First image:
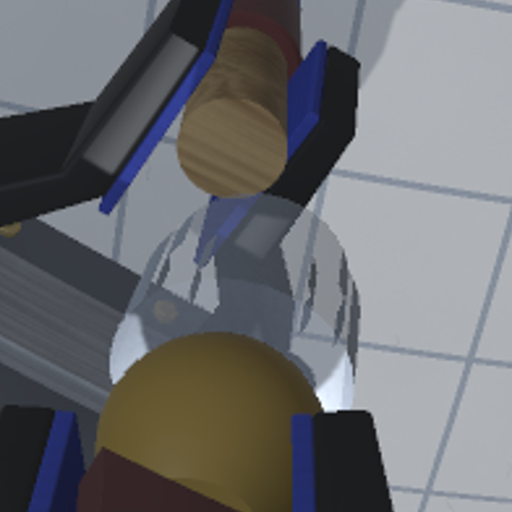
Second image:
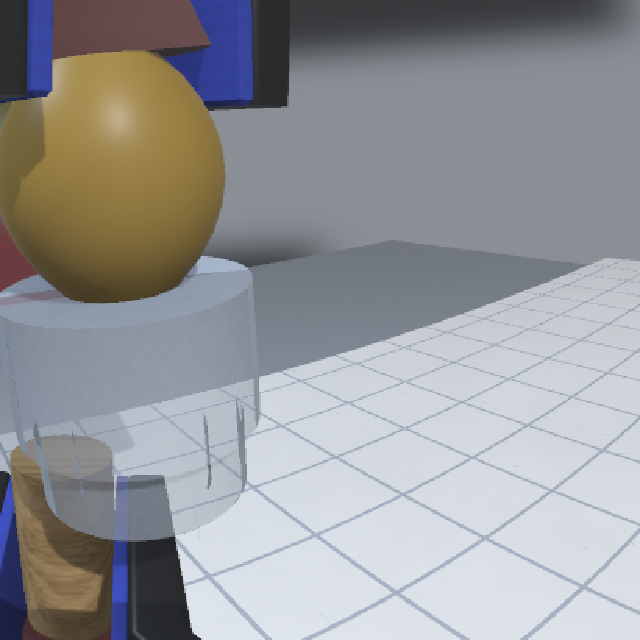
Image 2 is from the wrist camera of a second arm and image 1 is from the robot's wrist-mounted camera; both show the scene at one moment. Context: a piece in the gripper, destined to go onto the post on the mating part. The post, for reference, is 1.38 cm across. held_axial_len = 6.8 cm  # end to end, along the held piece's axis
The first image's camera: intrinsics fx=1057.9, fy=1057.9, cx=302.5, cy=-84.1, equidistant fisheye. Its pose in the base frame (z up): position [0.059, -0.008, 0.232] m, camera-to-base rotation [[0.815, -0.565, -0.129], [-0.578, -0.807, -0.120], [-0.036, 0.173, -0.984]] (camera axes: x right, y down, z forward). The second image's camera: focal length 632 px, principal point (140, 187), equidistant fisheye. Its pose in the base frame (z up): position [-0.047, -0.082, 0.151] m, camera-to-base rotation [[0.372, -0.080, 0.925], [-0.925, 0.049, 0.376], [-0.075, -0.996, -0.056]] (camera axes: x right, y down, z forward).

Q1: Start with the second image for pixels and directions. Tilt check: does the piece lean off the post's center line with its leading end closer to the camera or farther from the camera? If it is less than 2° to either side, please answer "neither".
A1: farther
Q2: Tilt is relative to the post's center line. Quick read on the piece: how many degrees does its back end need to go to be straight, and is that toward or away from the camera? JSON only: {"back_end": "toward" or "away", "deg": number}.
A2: {"back_end": "away", "deg": 3}
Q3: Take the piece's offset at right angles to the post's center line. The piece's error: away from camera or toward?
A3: Toward the camera.
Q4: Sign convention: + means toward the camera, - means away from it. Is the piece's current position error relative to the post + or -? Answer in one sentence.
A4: The error is +.
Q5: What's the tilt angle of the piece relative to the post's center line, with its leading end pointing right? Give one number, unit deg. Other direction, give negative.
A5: 5
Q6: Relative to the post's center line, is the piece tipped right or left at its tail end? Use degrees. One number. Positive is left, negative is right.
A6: 5
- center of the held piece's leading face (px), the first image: (258, 271)
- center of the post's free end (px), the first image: (232, 149)
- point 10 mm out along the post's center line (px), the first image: (228, 185)
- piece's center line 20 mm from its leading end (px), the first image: (235, 361)
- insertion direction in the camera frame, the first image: [-0.02, -0.20, 0.98]
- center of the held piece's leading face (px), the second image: (145, 482)
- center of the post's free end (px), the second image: (61, 455)
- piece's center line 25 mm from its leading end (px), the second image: (120, 273)
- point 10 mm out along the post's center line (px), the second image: (57, 387)
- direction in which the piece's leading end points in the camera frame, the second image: [0.10, 0.99, 0.11]
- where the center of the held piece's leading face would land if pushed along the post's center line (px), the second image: (146, 501)
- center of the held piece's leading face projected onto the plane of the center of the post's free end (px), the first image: (258, 261)
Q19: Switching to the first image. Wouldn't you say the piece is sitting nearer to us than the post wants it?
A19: No
